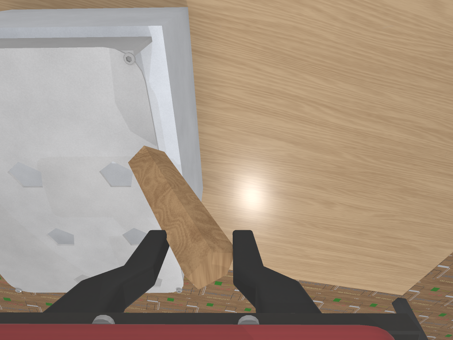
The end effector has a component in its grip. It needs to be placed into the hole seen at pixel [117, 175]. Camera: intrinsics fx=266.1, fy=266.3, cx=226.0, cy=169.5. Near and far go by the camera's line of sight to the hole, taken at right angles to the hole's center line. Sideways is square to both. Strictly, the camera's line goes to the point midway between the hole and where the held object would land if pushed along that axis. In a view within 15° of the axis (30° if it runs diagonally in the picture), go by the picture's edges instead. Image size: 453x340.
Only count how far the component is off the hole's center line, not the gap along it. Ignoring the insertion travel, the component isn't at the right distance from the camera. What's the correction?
Move it farther from the camera.
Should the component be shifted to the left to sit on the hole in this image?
Yes
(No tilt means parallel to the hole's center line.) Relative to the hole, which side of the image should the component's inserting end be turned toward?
Right
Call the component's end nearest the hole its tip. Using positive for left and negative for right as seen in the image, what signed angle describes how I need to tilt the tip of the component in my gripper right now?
-26.1°
